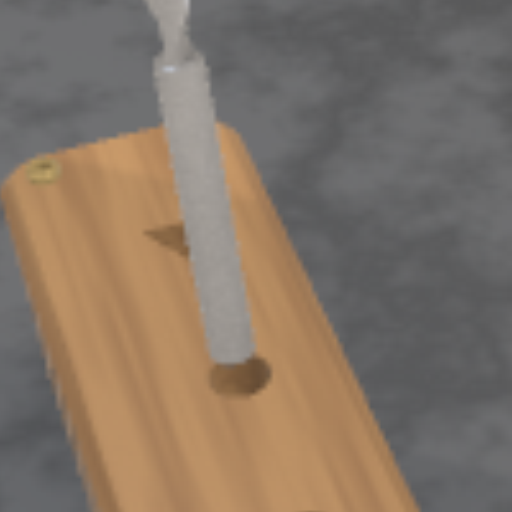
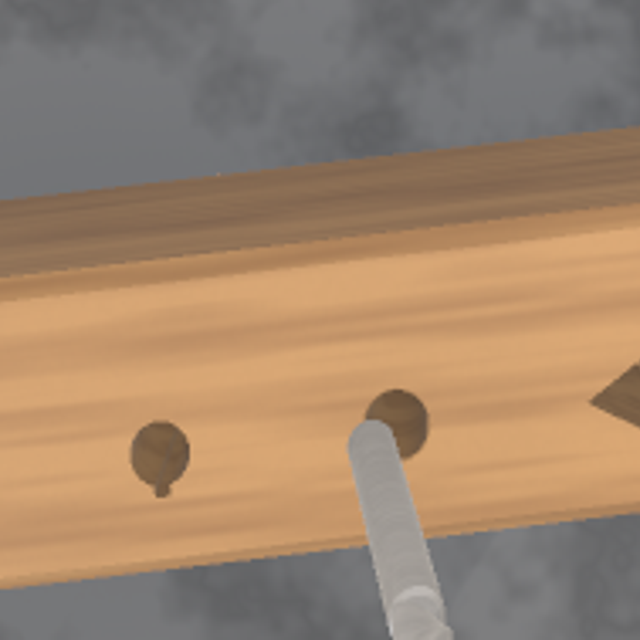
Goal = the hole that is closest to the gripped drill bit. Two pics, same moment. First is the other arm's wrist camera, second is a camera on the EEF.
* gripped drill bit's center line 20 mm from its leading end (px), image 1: [200, 179]
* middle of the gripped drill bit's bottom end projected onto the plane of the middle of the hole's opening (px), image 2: [372, 421]
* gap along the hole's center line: 5.1 mm
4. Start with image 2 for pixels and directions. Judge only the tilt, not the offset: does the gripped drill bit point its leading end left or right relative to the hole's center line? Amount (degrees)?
9.2° left
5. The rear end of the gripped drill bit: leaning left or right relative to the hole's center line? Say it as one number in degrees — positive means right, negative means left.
9.2
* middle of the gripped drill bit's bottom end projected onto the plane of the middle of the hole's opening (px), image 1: [239, 391]
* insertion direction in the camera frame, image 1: [0.06, 0.69, 0.72]
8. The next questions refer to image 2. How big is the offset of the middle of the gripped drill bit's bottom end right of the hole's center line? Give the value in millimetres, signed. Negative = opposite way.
-2.5
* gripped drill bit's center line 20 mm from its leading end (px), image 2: [397, 544]
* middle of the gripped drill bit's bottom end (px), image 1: [233, 354]
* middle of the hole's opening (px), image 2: [396, 425]
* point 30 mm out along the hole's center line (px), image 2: [386, 579]
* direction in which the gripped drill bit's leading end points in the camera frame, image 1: [0.09, 0.79, 0.61]
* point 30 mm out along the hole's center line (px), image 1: [197, 138]
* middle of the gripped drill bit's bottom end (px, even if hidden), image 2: [370, 443]
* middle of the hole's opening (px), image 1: [239, 374]
